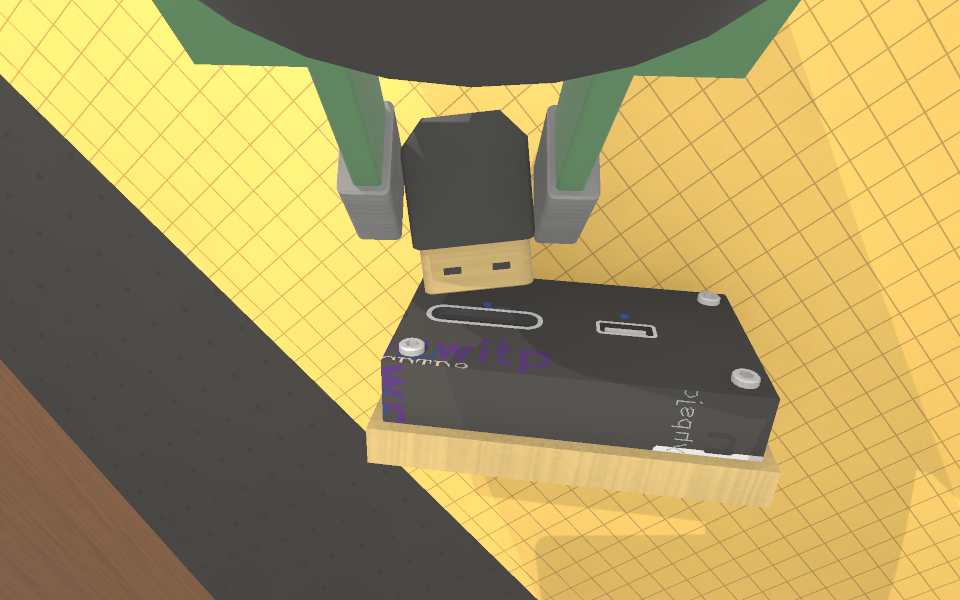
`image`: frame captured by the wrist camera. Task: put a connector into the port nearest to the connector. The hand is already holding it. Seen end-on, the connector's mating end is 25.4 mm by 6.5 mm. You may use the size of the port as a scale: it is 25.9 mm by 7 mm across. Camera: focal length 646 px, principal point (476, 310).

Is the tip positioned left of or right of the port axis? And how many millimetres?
left, 1.6 mm
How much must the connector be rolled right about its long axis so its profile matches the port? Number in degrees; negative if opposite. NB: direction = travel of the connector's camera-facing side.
-8
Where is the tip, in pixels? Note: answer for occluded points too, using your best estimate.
(479, 286)
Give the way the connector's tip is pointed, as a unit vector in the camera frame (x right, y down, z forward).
[0.11, 0.95, 0.29]
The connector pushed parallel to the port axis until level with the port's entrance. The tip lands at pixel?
(477, 318)
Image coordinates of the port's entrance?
(484, 316)
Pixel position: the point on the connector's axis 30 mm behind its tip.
(465, 155)
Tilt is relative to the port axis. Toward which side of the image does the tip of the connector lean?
Right
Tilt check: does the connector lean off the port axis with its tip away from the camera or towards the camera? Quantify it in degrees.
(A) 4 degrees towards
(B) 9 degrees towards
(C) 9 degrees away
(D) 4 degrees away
B
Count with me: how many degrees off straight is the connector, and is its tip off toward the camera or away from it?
9 degrees, toward the camera.
